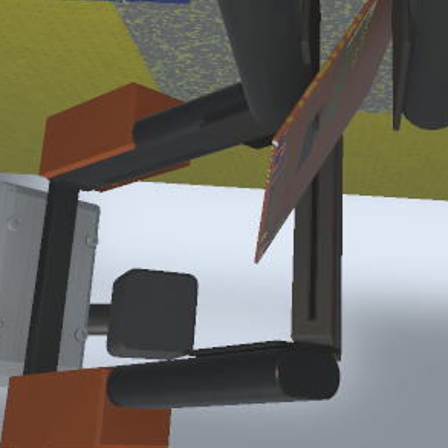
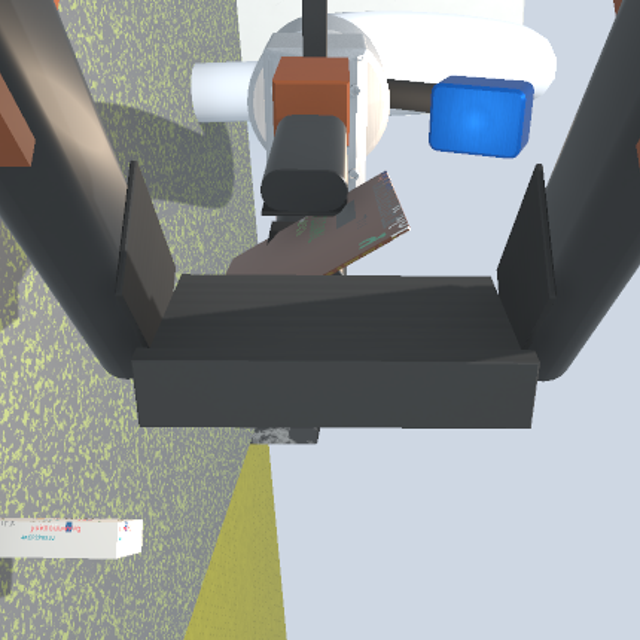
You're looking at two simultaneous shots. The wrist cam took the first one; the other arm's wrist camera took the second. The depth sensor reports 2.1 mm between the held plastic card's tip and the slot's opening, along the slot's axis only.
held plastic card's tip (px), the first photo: [314, 172]
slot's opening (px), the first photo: [314, 207]
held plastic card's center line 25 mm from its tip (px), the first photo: [325, 138]
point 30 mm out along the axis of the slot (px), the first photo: [308, 169]
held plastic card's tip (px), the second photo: [296, 292]
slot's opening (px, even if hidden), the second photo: [336, 296]
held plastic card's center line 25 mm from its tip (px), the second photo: [301, 263]
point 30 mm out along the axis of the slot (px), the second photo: [336, 245]
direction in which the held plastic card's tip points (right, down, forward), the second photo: [0.01, 0.34, -0.94]
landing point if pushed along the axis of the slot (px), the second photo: [295, 296]
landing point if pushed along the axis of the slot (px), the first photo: [315, 175]
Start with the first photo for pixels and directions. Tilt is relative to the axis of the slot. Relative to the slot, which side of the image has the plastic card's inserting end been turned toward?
Left
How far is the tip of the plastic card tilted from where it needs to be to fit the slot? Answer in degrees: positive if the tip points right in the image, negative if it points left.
-8°
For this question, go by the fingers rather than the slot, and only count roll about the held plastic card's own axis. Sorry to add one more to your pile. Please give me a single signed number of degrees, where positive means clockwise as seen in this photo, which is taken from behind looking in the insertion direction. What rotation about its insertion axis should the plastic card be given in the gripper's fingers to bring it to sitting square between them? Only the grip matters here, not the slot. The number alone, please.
-30
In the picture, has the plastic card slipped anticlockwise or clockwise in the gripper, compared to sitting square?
clockwise
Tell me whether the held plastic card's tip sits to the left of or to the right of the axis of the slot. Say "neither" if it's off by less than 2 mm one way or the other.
neither
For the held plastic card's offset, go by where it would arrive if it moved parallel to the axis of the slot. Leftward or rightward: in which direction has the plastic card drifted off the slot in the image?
Rightward
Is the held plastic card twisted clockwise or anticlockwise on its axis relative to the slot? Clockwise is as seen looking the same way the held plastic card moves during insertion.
clockwise
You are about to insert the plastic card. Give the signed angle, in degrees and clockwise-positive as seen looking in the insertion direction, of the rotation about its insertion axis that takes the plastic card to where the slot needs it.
-30°
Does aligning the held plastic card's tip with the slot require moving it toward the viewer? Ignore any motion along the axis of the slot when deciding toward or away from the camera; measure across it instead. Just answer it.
yes
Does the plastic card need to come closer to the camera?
Yes.
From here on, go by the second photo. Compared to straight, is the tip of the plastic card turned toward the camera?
Yes
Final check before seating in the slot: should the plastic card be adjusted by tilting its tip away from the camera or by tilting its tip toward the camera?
It should be adjusted by tilting its tip 8° away from the camera.
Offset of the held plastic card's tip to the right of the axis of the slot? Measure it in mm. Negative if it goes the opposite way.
-8.4
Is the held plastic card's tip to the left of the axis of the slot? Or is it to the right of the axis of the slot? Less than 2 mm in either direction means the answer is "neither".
left
